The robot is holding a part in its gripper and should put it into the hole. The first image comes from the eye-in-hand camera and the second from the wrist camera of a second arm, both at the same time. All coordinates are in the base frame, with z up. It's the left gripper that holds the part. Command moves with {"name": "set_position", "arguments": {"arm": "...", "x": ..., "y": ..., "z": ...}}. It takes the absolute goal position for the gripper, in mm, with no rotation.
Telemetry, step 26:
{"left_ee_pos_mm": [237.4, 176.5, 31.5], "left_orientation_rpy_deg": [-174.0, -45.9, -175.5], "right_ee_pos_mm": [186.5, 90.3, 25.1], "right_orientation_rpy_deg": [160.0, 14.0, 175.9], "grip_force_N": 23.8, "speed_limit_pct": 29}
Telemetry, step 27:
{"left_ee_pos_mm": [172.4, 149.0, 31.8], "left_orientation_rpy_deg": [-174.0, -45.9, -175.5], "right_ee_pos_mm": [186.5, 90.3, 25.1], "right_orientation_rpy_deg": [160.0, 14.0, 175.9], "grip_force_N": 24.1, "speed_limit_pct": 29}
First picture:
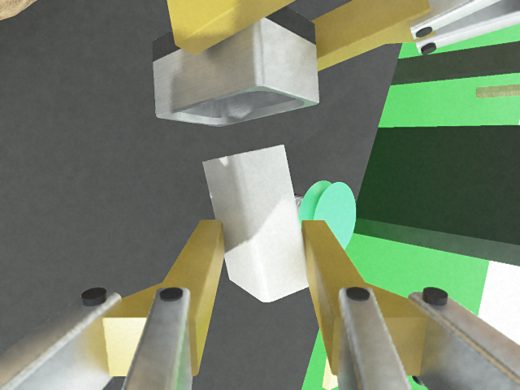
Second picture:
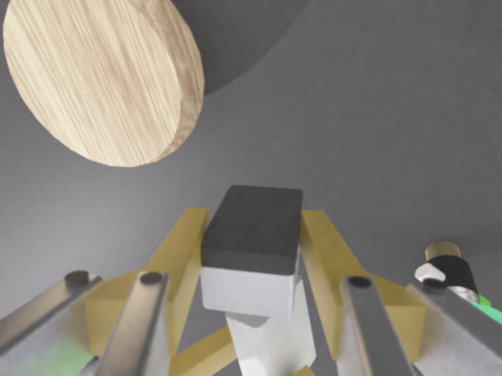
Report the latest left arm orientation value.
[-174.0, -45.9, -175.5]
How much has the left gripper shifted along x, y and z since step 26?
[-65.0, -27.5, 0.3]
